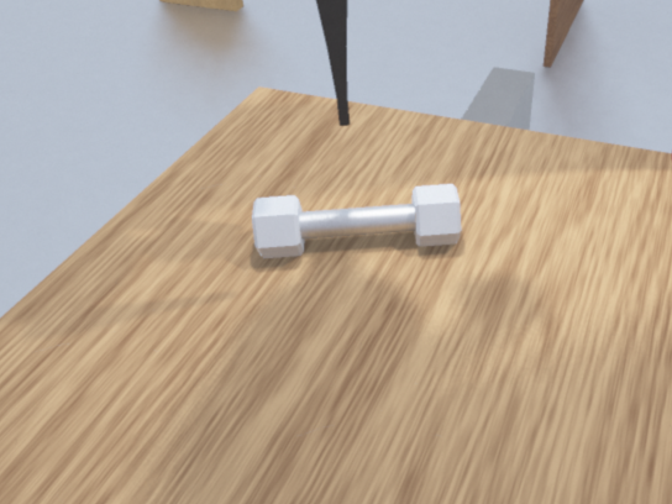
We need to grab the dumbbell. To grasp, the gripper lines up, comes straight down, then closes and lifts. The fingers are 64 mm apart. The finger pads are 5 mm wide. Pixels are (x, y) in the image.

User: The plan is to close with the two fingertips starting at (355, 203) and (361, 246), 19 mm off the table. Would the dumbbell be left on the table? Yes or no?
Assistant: No
